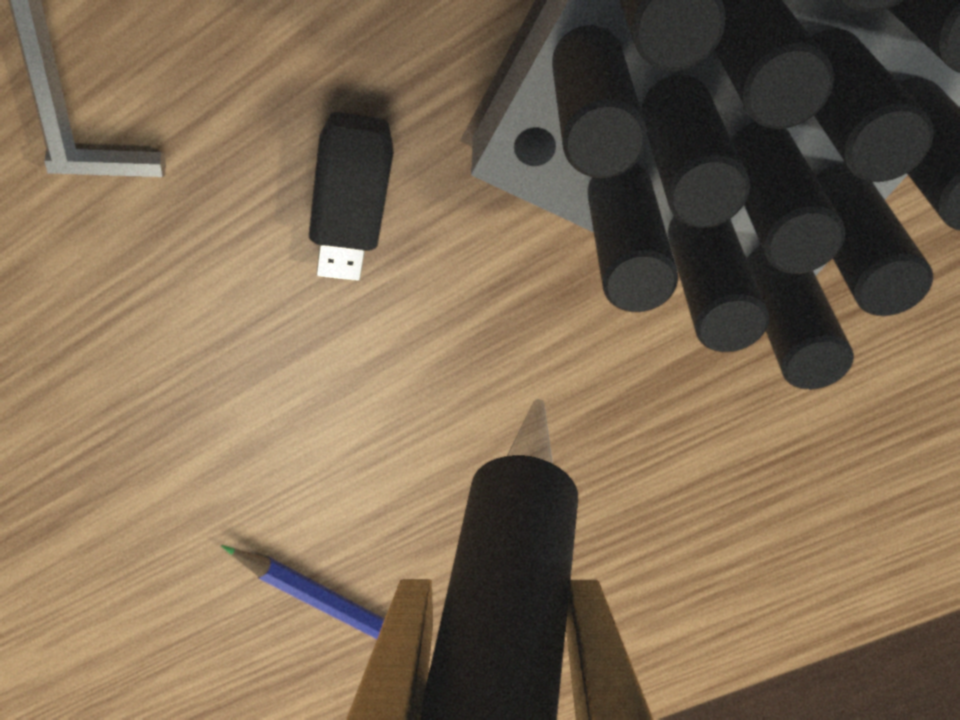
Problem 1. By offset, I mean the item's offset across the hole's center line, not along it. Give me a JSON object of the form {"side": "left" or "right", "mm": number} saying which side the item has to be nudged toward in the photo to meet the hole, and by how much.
{"side": "right", "mm": 2.5}

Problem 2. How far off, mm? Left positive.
2.5 mm

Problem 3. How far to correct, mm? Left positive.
-2.5 mm

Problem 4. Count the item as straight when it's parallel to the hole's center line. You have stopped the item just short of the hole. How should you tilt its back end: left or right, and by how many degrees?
Right, 8°

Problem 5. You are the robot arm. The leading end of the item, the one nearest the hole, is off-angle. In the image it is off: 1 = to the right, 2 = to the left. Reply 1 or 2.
1

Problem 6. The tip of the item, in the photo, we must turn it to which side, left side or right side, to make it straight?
left

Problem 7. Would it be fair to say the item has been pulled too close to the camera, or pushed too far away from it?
pushed
